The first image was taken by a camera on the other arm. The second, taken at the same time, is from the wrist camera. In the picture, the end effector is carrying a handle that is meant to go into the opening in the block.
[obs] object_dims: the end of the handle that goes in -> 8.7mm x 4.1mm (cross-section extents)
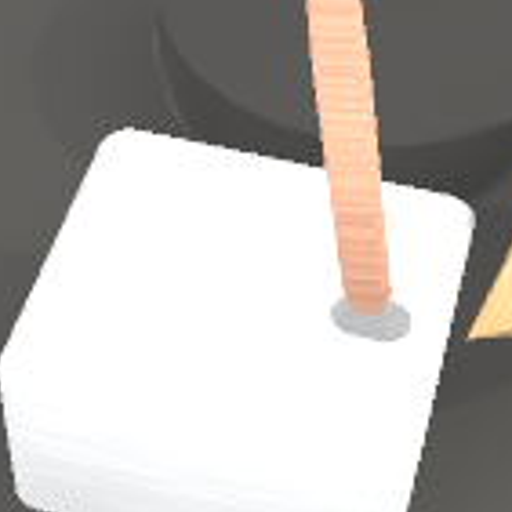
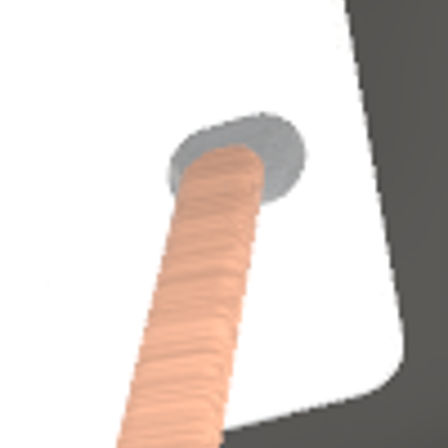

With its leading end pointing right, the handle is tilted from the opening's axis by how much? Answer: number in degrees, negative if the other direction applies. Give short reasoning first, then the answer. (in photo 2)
Leading end at [226, 158]
30 mm back along its center line: [195, 308]
If it were straight, that would be at [257, 291]
The difference has a component of 64.0 px left
At about 11.18 px/mm, that's 64.0 / 11.18 = 5.7 mm
Its back end leans asin(5.7 / 30) = 11° that way, so its leading end points right
Answer: 11
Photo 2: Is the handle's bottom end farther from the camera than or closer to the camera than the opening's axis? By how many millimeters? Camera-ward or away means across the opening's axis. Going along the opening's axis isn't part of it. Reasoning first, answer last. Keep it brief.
Photo 2: leading end at [226, 158], opening at [236, 166]
Photo 1: leading end at [369, 308], opening at [371, 317]
Let g be the gap along the axis, d the offset away from photo 2's camera, and s the offset to the right in photo 2
s ≈ -0.8 mm
In photo 2 it looks -1.1 mm out along the axis: 0.4 g + 0.91 d + 0.01 s = -1.1
In photo 1 it looks 1.6 mm out along the axis: 0.67 g - 0.74 d - 0.06 s = 1.6
Solving: g = 0.7 mm, d = -1.5 mm
Answer: closer, 1.5 mm
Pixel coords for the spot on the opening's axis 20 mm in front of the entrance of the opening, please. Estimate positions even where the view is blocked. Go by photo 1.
[384, 238]
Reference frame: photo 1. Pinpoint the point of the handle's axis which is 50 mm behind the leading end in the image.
[342, 80]
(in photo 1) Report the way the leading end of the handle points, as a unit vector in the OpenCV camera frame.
[0.15, 0.60, 0.78]
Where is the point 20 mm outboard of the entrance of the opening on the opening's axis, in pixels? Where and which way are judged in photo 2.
[256, 251]
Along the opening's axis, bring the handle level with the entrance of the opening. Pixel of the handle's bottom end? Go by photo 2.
[226, 155]
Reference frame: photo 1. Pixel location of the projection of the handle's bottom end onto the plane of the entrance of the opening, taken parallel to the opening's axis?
[368, 310]
